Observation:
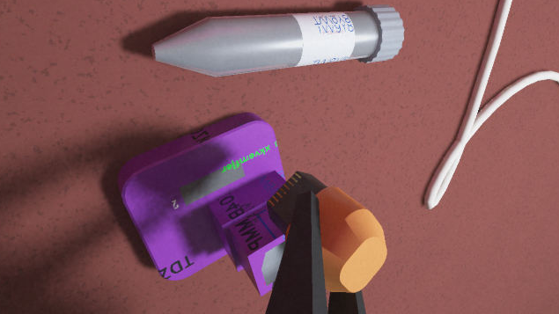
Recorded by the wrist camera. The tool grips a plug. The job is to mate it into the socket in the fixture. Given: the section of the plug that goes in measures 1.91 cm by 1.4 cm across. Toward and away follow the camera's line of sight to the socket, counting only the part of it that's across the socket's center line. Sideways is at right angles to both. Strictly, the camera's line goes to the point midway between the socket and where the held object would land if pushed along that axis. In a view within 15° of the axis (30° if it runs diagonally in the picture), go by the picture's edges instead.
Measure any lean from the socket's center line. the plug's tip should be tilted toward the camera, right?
yes
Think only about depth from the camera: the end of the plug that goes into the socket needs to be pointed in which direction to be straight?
Toward the camera
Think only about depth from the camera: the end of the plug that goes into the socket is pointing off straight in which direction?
Away from the camera
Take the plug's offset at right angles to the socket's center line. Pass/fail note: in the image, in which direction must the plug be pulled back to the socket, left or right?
Left
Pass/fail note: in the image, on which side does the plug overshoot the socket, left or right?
Right
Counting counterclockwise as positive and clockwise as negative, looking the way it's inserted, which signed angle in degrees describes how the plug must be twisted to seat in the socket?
-22°
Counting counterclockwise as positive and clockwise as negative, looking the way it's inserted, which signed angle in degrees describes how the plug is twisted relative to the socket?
22°
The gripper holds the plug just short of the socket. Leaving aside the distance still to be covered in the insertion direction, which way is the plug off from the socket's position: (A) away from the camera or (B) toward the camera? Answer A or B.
B
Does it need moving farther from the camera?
Yes.
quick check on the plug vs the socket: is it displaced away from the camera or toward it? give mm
toward the camera, 22.9 mm
